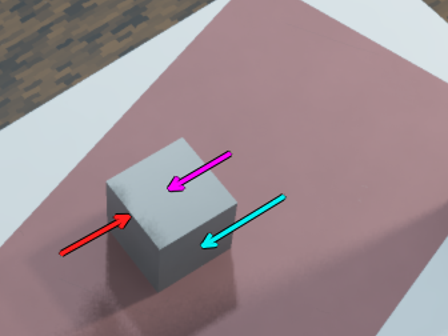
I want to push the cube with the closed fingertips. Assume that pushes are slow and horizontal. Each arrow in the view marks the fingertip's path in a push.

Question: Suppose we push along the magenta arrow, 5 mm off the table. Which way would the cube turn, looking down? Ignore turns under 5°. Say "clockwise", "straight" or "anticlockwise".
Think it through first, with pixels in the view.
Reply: The push goes from [229, 153] to [170, 188].
In the view, it goes mostly left.
The center of mass is at [170, 215]. Projected to the push's height, it's at [169, 234].
The push's line passes above the center of mass.
Pushing left, above the center of mass, turns it counterclockwise.
Answer: anticlockwise
